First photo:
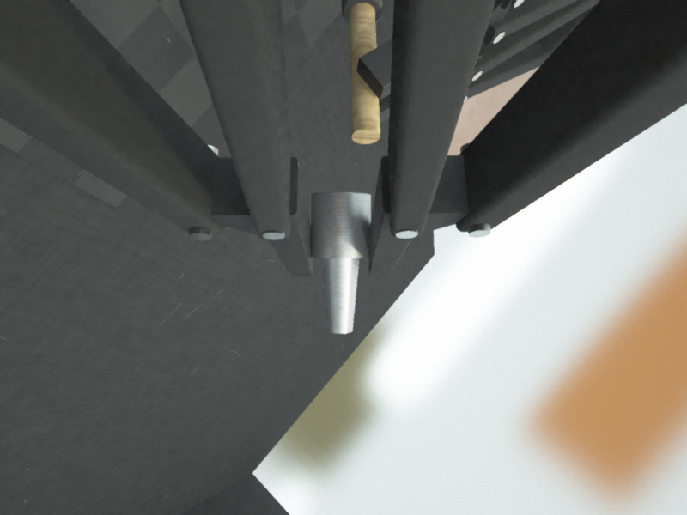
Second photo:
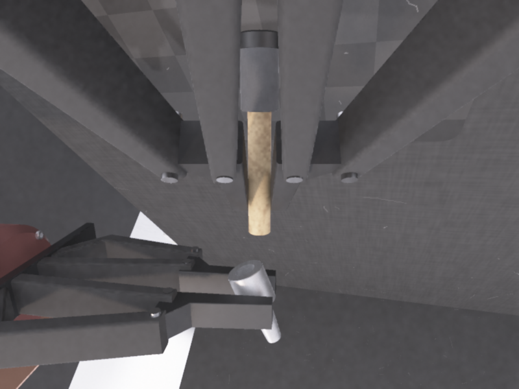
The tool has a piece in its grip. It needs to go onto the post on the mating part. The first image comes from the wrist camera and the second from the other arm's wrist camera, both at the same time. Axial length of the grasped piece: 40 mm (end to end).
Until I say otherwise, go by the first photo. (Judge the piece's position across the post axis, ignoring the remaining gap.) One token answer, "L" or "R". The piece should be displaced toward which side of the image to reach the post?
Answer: R

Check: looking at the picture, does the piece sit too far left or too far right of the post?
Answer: Too far left

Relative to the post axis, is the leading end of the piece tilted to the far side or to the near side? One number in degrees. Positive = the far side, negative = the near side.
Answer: -20.9

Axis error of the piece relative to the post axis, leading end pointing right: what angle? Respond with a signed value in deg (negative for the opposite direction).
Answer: 1.5

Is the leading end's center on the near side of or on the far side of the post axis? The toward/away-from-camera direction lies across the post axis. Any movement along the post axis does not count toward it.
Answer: near side

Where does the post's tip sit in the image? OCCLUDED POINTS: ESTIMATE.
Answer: [365, 136]

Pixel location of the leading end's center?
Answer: [340, 194]

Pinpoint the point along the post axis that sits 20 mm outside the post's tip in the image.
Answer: [367, 193]

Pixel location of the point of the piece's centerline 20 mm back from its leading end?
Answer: [340, 263]

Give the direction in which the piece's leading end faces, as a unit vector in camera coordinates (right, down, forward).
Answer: [0.00, -1.00, -0.07]

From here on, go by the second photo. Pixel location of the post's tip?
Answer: [259, 231]

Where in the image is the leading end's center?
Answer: [244, 269]

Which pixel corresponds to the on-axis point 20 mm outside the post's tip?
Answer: [259, 272]

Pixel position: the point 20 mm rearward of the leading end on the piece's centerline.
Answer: [260, 304]

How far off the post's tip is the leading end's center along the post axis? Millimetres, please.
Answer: 23.8 mm

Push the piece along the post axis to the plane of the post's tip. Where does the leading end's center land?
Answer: [244, 222]

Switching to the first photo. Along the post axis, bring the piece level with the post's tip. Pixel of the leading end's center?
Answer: [339, 122]

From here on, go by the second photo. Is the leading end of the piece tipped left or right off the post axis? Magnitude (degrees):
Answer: left, 20.8°

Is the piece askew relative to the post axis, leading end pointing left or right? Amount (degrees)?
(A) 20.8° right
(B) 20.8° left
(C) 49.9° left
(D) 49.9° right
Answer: B
